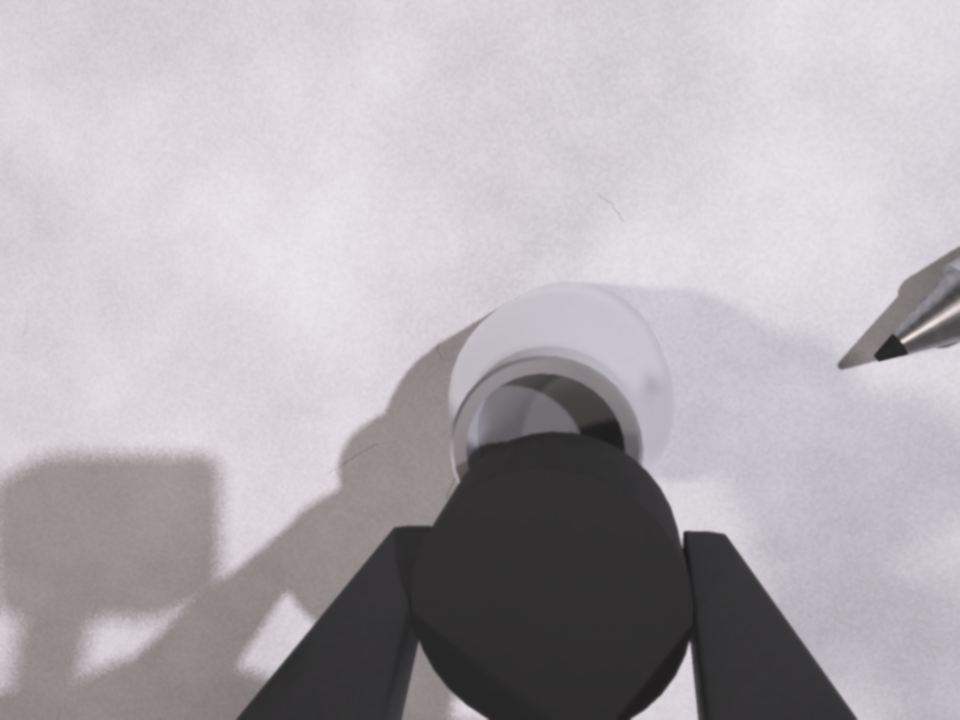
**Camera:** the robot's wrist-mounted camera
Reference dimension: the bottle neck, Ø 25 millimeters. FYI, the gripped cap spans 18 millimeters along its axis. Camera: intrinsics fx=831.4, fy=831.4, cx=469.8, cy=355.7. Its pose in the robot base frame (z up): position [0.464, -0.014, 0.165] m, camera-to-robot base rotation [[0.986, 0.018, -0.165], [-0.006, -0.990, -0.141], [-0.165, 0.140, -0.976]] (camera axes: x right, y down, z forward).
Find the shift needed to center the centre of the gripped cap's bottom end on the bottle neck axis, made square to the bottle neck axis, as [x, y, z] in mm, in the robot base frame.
[-2.0, 11.5, 0.0]
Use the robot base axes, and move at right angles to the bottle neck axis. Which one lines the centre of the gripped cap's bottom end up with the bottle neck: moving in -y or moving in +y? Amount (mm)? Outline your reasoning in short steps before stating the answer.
Move right ≈ -4.4 mm, along [0.98, -0.21, 0.00]
Move away from the camera ≈ -10.9 mm, along [-0.21, -0.98, 0.00]
y: -4.4 × -0.21 + -10.9 × -0.98 = 11.6 mm
Final answer: +y, 11.6 mm
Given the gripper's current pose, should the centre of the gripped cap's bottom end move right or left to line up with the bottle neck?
Left
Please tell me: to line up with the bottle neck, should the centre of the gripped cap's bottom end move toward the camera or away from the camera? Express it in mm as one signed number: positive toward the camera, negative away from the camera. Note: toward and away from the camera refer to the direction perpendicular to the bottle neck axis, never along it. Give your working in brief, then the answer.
Leading end at [558, 546], bottle neck at [544, 451]
Gap along the axis ≈ 2.8 mm
Pushed straight on, it lands at [559, 538]
Its miss has a component of 80.5 px away from the camera
Scale that way ≈ 7.42 px/mm
Offset = 80.5 / 7.42 = 10.8 mm
Final answer: +10.8
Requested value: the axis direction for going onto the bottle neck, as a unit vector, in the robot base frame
[0.00, 0.00, -1.00]
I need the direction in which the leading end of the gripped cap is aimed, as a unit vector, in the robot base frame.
[0.00, 0.00, -1.00]
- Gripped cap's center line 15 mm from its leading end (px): [549, 596]
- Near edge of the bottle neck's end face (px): [564, 362]
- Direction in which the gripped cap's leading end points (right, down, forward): [0.17, -0.14, 0.98]
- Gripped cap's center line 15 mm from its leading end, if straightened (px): [549, 596]
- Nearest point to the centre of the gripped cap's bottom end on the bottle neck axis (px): [542, 457]
